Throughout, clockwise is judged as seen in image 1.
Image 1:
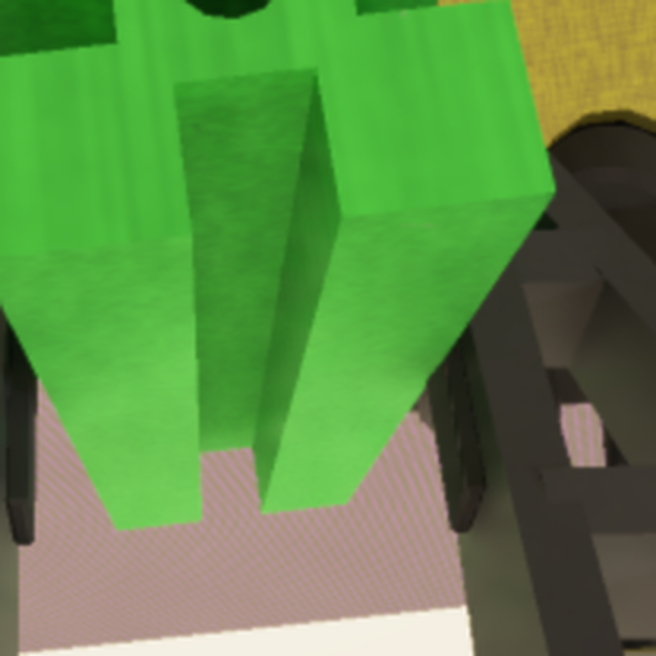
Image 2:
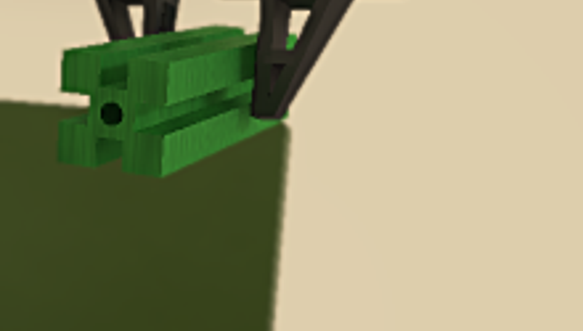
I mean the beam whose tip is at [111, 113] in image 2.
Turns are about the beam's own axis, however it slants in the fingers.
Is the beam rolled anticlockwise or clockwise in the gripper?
Anticlockwise
